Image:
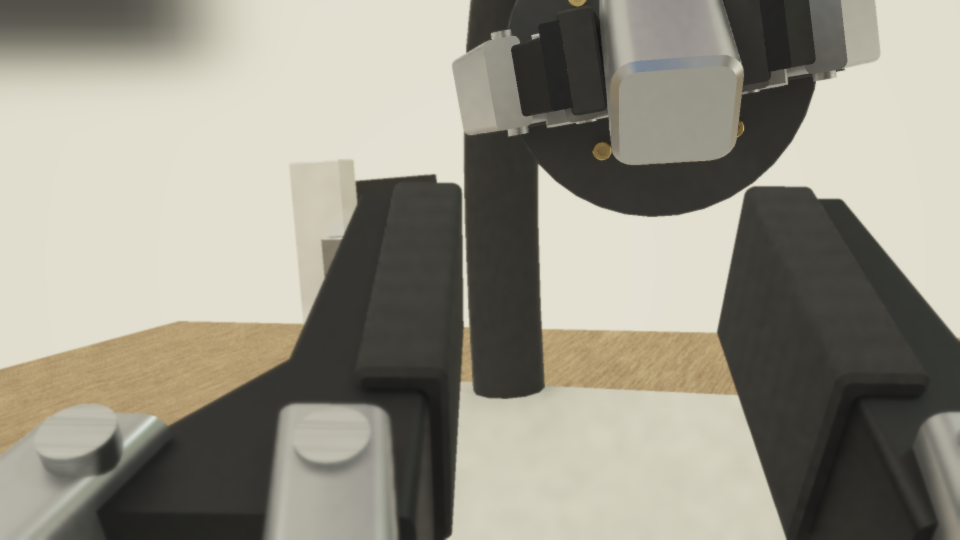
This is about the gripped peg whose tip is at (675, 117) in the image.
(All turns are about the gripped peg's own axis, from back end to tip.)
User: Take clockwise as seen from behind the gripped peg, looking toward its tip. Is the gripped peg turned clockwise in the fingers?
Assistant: No
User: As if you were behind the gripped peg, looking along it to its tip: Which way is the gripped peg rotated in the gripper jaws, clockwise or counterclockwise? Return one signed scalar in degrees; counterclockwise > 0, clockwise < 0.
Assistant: 8
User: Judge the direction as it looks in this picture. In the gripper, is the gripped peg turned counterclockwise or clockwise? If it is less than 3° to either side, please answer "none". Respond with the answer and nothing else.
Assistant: Clockwise
